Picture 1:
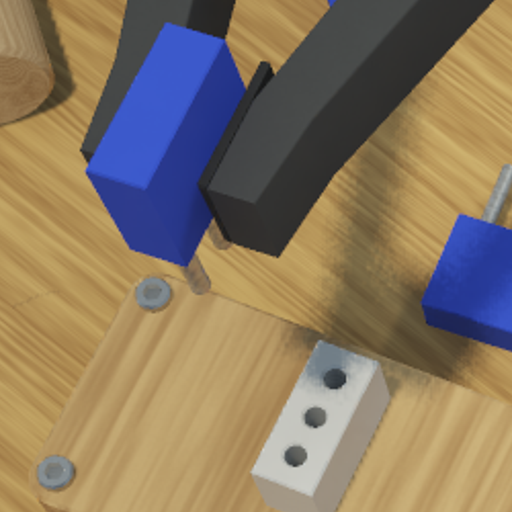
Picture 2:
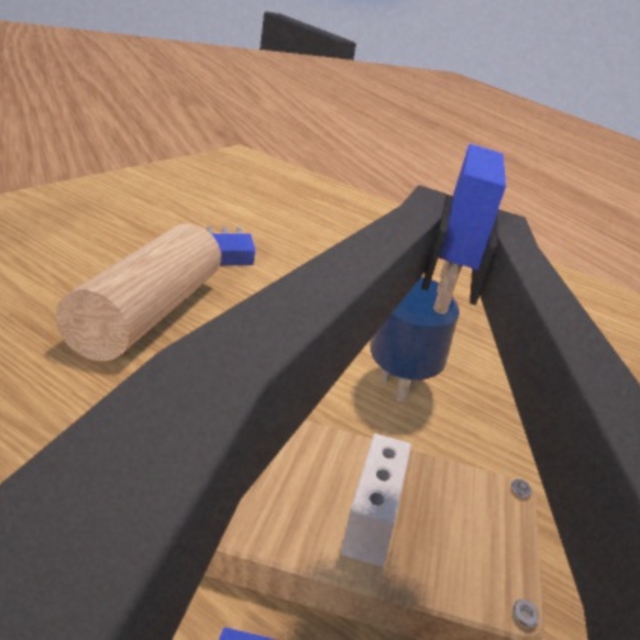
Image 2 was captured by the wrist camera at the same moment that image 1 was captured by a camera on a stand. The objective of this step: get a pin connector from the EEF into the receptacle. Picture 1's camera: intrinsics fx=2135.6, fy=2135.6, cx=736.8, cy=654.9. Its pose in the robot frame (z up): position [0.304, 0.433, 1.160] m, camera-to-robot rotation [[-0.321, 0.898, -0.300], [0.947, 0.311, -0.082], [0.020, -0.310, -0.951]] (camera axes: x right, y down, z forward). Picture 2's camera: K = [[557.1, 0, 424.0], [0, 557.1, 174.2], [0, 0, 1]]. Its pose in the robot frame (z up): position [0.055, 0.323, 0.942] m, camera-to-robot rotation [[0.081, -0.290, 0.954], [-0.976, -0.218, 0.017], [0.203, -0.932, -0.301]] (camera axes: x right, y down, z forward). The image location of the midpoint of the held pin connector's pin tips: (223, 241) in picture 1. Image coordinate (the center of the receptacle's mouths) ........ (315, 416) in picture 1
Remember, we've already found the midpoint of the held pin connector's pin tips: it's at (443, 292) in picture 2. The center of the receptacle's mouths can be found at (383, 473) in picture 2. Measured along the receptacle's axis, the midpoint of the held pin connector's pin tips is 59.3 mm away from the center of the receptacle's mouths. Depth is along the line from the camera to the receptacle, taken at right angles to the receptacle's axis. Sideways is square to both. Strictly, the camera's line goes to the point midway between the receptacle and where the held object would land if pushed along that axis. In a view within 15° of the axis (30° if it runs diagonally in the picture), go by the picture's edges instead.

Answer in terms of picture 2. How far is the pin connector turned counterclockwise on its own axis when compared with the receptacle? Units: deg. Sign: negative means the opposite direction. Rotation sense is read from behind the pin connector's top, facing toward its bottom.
2
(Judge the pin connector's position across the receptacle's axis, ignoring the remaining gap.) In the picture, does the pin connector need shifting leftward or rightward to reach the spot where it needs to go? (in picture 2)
It needs shifting leftward.
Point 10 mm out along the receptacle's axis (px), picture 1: (305, 391)
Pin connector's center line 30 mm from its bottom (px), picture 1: (165, 124)
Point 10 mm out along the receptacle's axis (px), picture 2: (390, 445)
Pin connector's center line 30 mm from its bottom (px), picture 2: (479, 182)
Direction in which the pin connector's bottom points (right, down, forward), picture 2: [-0.27, 0.91, 0.32]
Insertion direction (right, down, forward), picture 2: [-0.20, 0.93, 0.30]
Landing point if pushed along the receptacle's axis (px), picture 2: (397, 477)
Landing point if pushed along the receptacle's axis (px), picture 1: (294, 407)
